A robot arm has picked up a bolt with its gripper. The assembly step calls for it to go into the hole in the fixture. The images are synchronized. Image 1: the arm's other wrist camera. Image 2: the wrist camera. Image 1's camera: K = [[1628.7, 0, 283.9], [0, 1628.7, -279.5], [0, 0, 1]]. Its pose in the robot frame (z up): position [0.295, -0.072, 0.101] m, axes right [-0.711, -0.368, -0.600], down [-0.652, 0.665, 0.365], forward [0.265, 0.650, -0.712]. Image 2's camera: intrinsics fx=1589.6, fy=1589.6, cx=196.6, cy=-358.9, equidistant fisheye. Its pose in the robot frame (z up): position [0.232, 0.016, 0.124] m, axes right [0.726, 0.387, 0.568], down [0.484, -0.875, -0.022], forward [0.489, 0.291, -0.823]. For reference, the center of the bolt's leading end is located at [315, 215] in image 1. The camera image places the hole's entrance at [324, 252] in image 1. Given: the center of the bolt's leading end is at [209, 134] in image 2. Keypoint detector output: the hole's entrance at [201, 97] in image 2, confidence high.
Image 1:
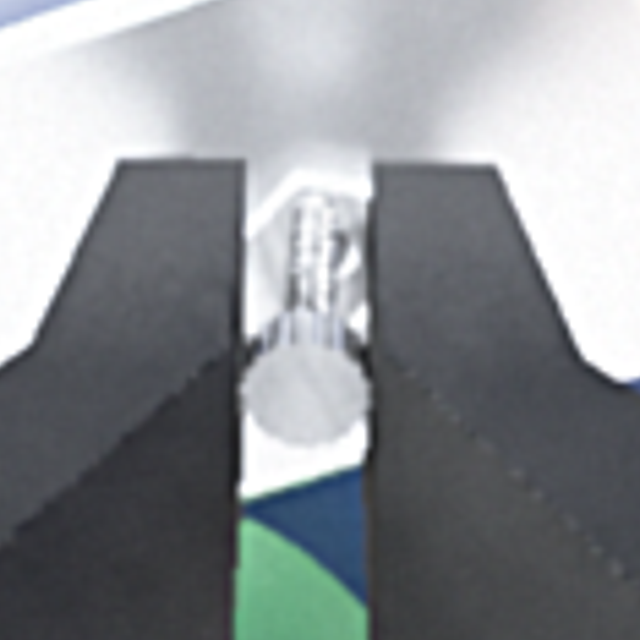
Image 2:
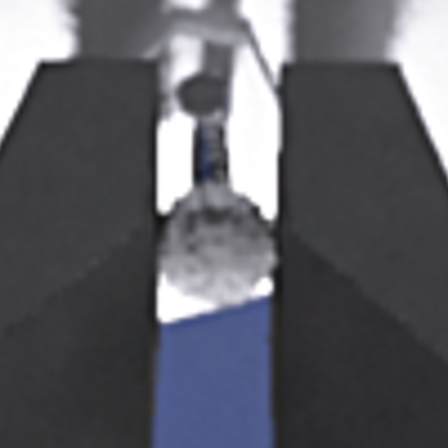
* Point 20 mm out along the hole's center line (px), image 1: [325, 449]
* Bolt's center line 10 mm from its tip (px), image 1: [309, 314]
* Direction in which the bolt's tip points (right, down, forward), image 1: [0.05, -0.29, 0.95]
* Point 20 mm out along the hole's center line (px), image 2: [194, 267]
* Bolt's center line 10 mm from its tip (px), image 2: [212, 202]
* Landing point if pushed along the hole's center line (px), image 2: [209, 132]
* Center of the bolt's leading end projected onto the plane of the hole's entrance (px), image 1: [315, 213]

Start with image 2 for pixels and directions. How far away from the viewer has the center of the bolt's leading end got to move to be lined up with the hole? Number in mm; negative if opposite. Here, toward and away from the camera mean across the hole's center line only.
-2.8

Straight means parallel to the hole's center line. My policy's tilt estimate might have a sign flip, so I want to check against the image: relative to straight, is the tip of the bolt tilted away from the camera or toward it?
The tip is tilted away from the camera.

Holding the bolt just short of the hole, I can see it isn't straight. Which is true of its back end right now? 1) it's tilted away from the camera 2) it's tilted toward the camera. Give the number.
2
